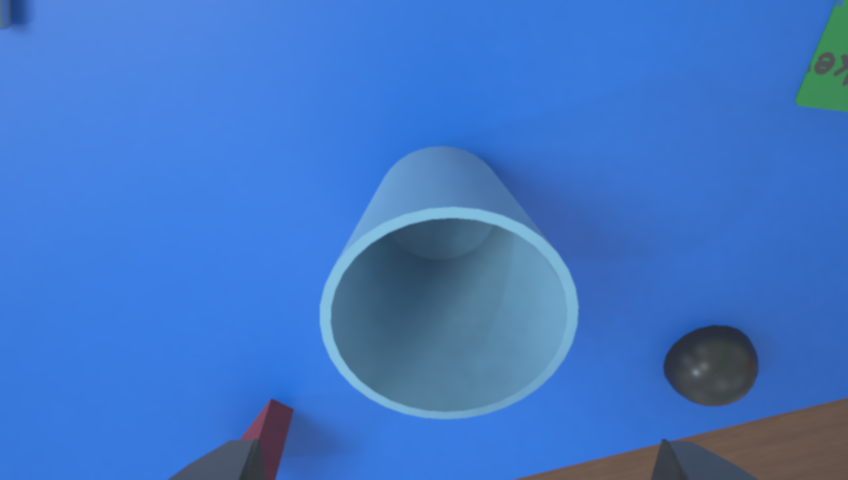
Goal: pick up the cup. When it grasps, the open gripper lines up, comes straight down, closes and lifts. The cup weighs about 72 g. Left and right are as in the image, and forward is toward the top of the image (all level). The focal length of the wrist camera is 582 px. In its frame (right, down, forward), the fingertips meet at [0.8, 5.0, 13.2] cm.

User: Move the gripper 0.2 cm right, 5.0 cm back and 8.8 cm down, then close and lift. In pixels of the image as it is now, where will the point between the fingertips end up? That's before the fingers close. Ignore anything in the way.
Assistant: [447, 371]

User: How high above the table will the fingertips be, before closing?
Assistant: 6.6 cm

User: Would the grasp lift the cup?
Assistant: No
